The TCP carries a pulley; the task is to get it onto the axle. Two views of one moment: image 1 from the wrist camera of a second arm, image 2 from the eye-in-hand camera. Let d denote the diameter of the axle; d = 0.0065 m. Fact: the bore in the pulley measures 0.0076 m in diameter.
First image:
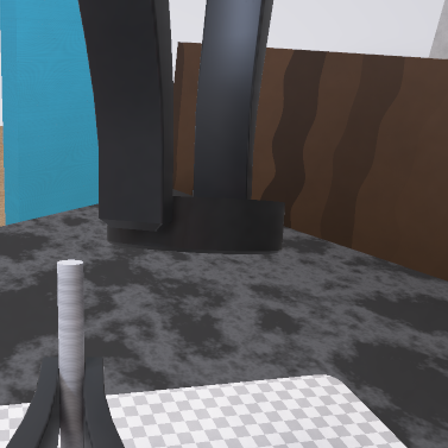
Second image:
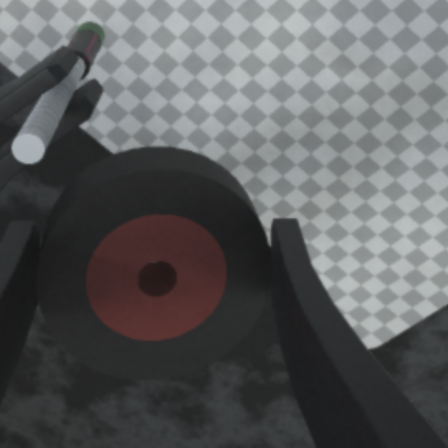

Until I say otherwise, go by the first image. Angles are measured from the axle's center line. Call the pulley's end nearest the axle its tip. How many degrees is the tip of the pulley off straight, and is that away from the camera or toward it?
6°, toward the camera
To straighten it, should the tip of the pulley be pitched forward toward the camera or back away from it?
The tip should be pitched back away from the camera.
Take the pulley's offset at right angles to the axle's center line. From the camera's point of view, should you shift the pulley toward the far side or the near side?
The near side
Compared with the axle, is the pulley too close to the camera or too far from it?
Too far
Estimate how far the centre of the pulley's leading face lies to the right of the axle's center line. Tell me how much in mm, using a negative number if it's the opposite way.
31
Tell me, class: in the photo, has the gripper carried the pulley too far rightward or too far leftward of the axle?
It has carried it too far rightward.
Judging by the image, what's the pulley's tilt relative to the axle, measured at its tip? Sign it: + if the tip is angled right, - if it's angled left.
-2°
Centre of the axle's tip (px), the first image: (70, 262)
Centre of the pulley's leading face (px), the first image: (191, 246)
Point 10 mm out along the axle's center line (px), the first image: (69, 222)
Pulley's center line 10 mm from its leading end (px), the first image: (193, 208)
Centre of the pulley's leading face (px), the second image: (153, 246)
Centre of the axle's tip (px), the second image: (28, 148)
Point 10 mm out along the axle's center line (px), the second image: (16, 169)
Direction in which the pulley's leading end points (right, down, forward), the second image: [-0.15, -0.24, 0.96]
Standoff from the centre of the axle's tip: 2 mm
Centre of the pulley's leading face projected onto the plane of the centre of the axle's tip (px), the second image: (153, 239)
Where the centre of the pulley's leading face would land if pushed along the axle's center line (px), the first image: (191, 255)
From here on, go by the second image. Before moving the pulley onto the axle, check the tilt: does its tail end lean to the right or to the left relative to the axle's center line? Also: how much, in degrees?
6 deg right
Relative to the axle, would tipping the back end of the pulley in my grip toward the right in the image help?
No
